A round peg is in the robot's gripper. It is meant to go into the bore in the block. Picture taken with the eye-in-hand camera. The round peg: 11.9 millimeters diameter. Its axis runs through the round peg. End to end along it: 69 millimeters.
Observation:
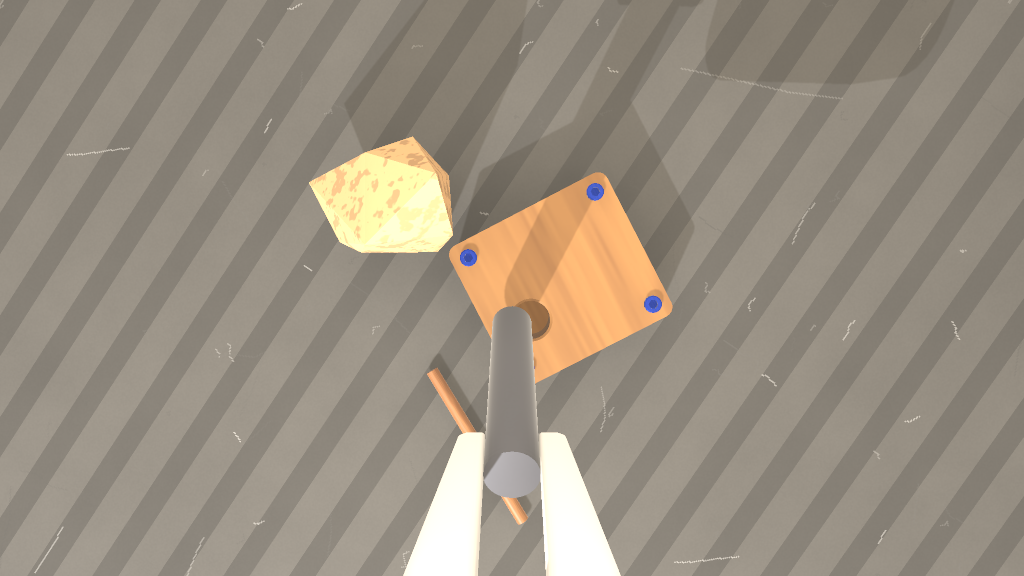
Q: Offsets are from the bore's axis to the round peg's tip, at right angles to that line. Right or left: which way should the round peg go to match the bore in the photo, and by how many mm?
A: Right, 5.9 mm

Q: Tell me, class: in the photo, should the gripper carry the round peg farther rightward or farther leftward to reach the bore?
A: It should carry it farther rightward.

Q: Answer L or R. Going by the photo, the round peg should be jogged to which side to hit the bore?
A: R

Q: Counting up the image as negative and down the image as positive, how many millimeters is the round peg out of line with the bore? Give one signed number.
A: +0.6 mm

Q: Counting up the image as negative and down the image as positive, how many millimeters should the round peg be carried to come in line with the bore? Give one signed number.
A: -0.6 mm

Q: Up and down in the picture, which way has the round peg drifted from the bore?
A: Down

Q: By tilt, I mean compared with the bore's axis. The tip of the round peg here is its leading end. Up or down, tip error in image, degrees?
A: Up 22°
